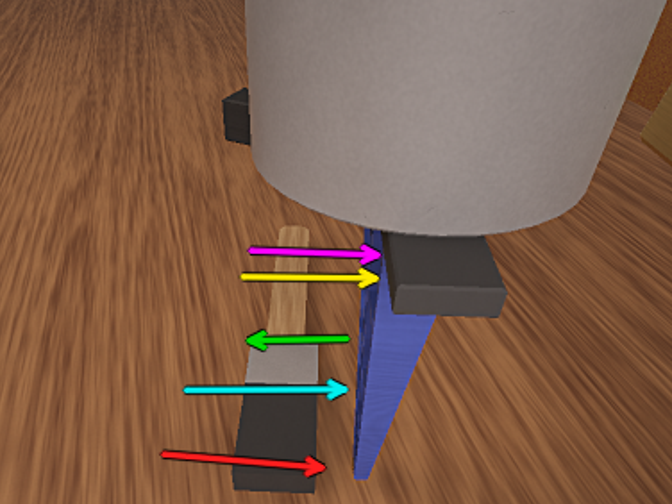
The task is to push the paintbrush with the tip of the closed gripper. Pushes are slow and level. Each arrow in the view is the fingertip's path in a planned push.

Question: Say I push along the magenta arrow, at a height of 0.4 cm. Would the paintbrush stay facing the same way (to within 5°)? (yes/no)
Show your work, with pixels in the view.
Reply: The push goes from [251, 250] to [377, 254].
In the view, it goes mostly right.
The center of mass is at [285, 343].
The push's line passes above the center of mass.
Pushing right, above the center of mass, turns it clockwise.
Answer: no
